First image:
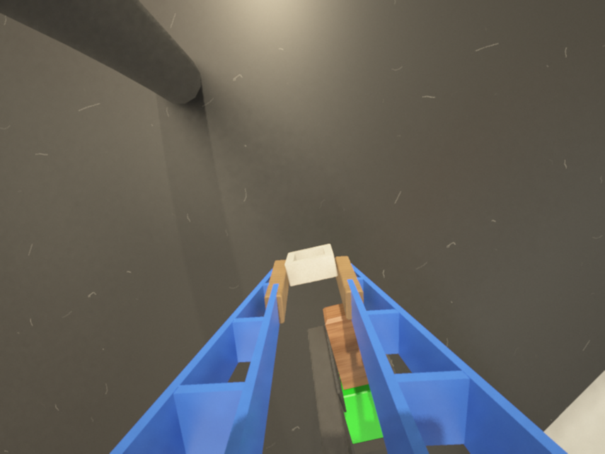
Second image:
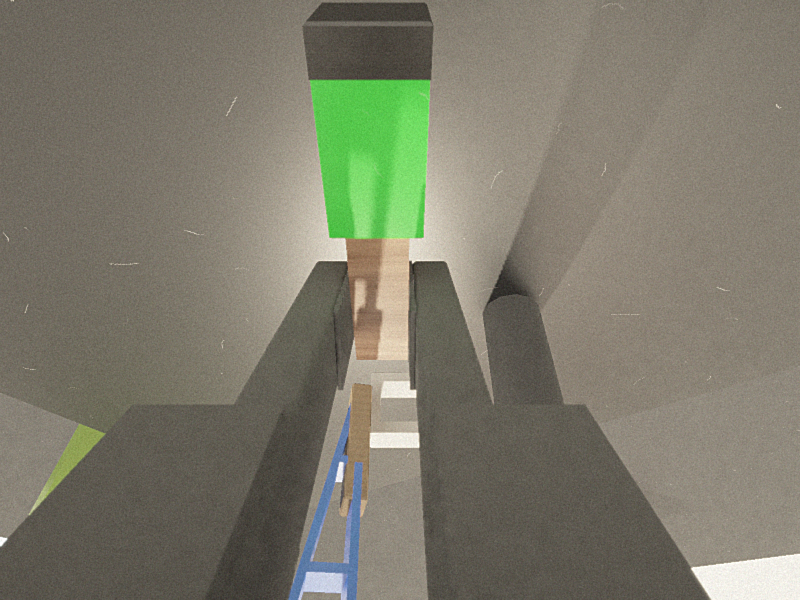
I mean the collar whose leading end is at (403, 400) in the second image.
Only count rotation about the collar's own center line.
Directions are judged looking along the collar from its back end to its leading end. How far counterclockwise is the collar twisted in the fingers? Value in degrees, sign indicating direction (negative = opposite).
-1.0
